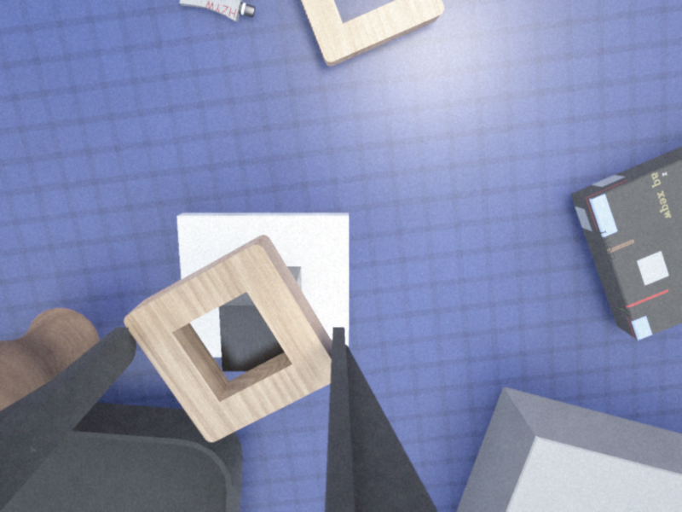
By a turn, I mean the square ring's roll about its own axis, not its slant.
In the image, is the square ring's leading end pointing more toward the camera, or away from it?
Away
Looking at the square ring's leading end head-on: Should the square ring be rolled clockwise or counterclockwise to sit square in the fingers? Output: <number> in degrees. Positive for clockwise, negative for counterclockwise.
-29
